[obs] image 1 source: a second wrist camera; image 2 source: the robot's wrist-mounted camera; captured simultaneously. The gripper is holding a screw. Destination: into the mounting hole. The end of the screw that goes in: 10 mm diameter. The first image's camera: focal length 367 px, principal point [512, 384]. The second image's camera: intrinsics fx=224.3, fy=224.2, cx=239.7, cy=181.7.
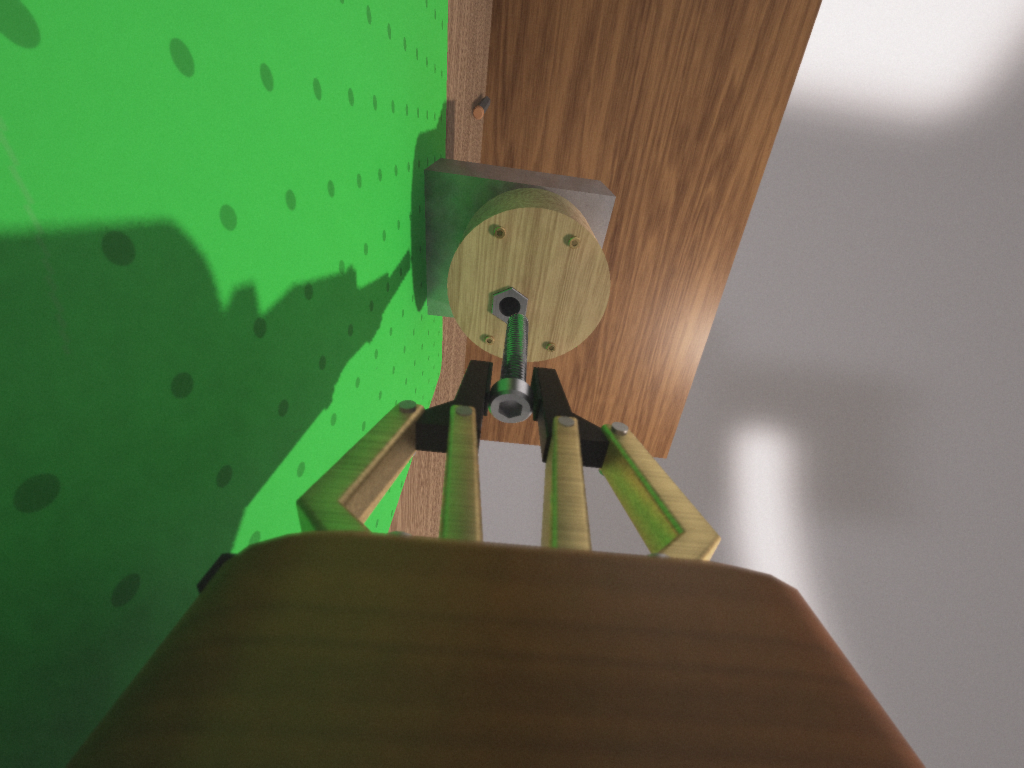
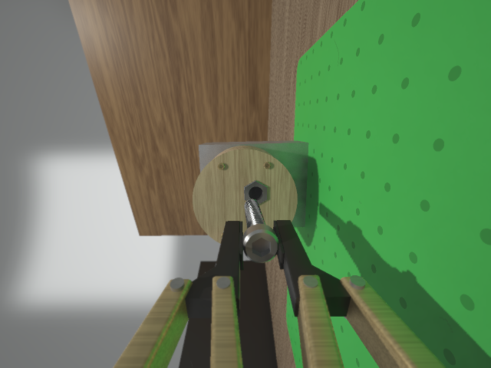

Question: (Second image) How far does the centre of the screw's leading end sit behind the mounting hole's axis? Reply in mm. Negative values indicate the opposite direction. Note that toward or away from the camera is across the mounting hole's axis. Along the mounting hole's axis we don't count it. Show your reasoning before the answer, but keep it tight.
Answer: The second image: tip at [251, 205], mounting hole at [255, 193]
The first image: tip at [518, 322], mounting hole at [509, 306]
Let g be the gap along the axis, d the offset away from the second image's camera, and s the offset to the right in the second image
s ≈ -4.5 mm
In the second image it looks 7.4 mm out along the axis: 0.28 g + 0.96 d + 0.05 s = 7.4
In the first image it looks 6.8 mm out along the axis: 0.44 g - 0.9 d + 0.08 s = 6.8
Solving: g = 20.4 mm, d = 2.0 mm
Final answer: 2.0

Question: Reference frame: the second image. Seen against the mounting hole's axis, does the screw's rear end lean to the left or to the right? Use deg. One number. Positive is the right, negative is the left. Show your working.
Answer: Tip at [251, 205]
50 mm back along its center line: [259, 238]
If it were straight, that would be at [255, 240]
The difference has a component of 3.8 px to the right
At about 2.17 px/mm, that's 3.8 / 2.17 = 1.8 mm
Its rear end leans asin(1.8 / 50) = 2° that way, so its tip points to the left
Final answer: 2

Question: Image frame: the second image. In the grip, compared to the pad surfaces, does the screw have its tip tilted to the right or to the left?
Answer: left
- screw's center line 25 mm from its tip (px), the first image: [515, 352]
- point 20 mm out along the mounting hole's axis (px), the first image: [508, 325]
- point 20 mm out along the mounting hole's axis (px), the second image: [257, 201]
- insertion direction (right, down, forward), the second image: [0.01, -0.22, 0.98]
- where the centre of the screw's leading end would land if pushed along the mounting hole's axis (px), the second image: [250, 197]
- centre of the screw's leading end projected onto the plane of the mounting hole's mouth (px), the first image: [518, 303]
